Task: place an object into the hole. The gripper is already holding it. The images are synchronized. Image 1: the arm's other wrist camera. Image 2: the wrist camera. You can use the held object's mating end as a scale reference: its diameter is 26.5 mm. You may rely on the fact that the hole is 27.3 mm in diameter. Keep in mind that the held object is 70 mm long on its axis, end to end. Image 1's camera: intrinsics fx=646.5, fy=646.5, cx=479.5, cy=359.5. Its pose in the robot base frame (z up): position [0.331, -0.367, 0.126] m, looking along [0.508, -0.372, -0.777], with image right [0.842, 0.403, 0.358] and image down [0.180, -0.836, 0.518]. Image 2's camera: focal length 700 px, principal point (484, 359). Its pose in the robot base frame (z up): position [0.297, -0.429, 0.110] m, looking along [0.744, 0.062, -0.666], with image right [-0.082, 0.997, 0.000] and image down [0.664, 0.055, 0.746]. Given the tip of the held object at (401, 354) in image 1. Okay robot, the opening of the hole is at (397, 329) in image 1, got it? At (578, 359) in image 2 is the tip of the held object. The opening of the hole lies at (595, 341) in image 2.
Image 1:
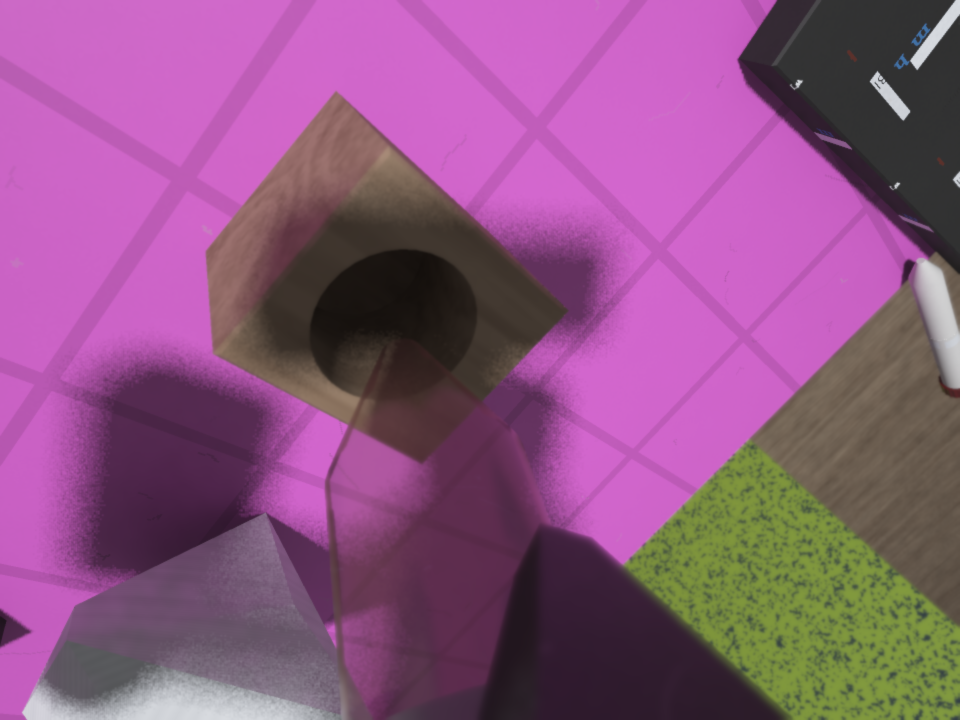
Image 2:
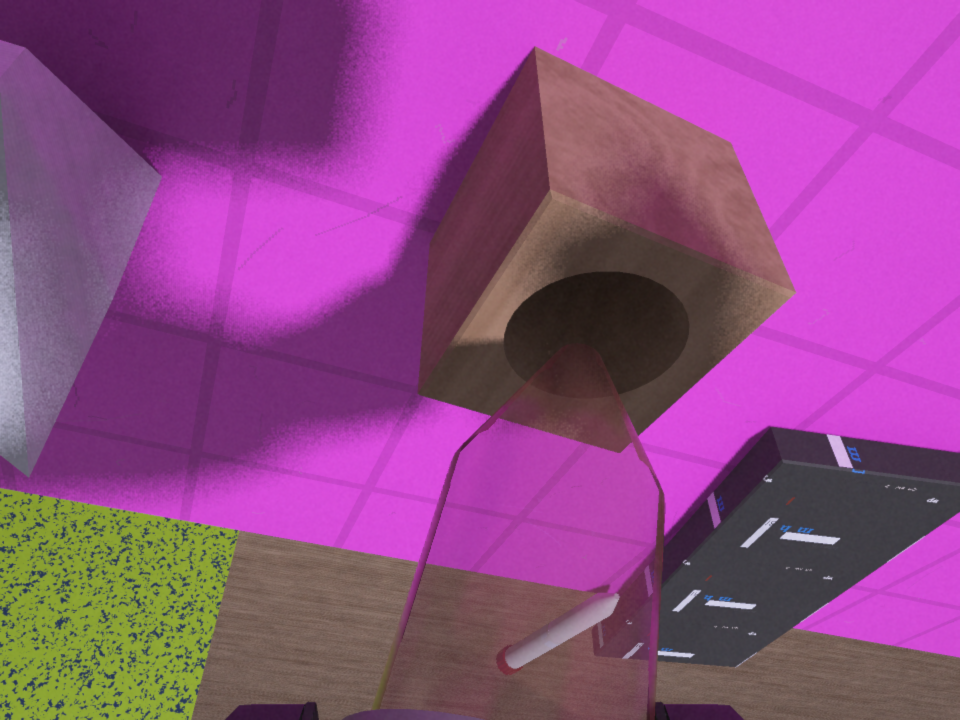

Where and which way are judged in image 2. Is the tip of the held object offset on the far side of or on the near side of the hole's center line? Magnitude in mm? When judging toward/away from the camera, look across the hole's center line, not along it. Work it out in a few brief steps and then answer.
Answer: Image 2: tip at (578, 359), hole at (595, 341)
Image 1: tip at (401, 354), hole at (397, 329)
Let g be the gap along the axis, d the offset away from image 2's camera, and s the offset to the right in image 2
s ≈ -2.7 mm
In image 2 it looks 2.4 mm out along the axis: 0.74 g + 0.68 d + 0.01 s = 2.4
In image 1 it looks -1.2 mm across the axis (right is positive): 0.87 d + 0.49 s = -1.2
Solving: g = 3.1 mm, d = 0.1 mm
Final answer: Far side, 0.1 mm

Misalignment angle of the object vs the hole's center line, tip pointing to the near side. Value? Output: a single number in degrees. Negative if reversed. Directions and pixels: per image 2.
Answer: -6

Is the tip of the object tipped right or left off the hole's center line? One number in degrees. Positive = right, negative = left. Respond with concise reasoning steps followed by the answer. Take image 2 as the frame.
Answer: Tip at (578, 359)
30 mm back along its center line: (545, 538)
If it were straight, that would be at (602, 551)
The difference has a component of 53.4 px left
At about 8.6 px/mm, that's 53.4 / 8.6 = 6.2 mm
Its back end leans asin(6.2 / 30) = 12° that way, so its tip points right
Final answer: 12

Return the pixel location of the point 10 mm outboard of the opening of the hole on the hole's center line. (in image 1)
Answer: (414, 362)

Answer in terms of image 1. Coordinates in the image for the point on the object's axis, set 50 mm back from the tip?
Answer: (471, 682)

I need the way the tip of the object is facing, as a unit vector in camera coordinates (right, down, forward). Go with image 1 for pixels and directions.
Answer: [-0.23, -0.69, 0.69]

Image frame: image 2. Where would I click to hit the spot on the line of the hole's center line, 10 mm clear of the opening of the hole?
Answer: (602, 393)

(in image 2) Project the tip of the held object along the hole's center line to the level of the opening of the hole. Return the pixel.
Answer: (577, 344)

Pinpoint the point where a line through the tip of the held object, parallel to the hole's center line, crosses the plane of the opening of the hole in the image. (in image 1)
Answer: (396, 344)

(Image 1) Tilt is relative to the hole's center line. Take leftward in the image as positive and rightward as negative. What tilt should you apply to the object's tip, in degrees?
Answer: 11°

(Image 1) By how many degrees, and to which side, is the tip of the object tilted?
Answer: 11° to the right
